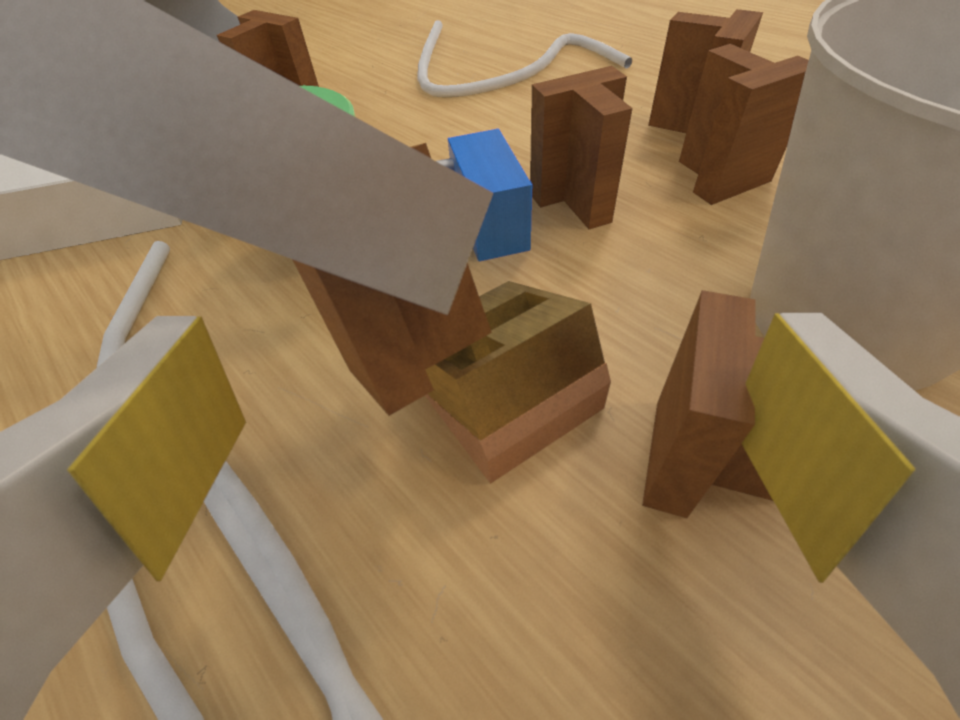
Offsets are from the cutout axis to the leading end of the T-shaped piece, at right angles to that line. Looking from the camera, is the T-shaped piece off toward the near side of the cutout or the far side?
Near side

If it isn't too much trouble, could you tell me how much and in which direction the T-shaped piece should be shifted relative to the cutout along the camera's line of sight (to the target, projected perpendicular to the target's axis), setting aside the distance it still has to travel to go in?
11.8 mm away from the camera

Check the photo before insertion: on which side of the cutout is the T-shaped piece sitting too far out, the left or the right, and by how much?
The left, 15.7 mm
